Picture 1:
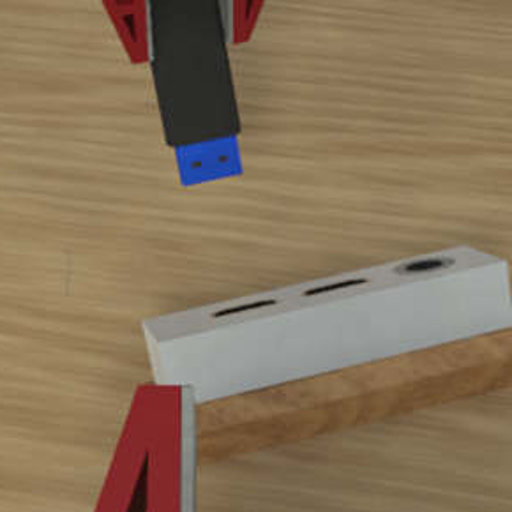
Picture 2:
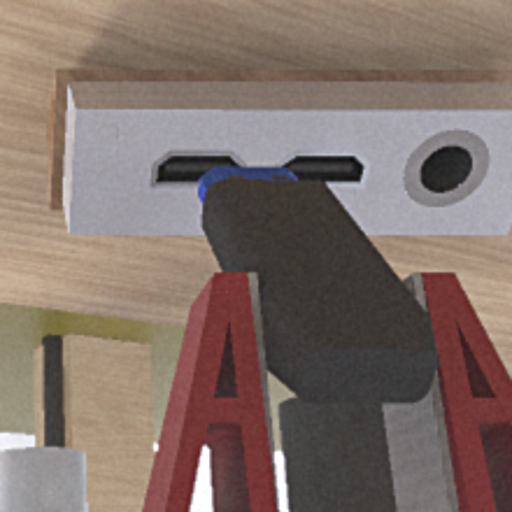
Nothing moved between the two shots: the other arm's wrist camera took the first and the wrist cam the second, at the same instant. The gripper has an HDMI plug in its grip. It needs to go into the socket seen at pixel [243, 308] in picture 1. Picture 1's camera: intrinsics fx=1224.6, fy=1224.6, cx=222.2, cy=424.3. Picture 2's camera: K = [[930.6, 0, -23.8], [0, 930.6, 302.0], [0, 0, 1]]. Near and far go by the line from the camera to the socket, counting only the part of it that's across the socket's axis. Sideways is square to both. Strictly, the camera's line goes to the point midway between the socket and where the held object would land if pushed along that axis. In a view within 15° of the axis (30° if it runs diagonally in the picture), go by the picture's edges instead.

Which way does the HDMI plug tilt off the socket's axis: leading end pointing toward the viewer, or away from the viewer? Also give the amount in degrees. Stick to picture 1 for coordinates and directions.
0°
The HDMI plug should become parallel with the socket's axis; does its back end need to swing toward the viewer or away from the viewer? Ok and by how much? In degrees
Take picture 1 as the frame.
0°
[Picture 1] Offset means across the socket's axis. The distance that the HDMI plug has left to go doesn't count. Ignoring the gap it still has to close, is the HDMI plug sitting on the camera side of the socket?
No
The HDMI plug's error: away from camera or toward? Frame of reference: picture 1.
Away from the camera.
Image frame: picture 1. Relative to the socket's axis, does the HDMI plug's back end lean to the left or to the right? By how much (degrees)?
0°
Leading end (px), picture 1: (211, 179)
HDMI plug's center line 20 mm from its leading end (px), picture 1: (194, 90)
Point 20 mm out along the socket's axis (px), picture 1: (227, 221)
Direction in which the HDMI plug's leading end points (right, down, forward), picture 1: [0.18, 0.93, 0.32]
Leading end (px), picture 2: (247, 179)
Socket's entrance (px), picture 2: (198, 169)
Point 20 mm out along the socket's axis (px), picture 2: (224, 218)
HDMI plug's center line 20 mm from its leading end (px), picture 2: (286, 243)
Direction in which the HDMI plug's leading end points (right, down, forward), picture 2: [0.00, -0.52, 0.86]
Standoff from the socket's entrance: 28.5 mm
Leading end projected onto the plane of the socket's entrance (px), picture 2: (206, 112)
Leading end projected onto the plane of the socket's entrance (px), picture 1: (234, 299)
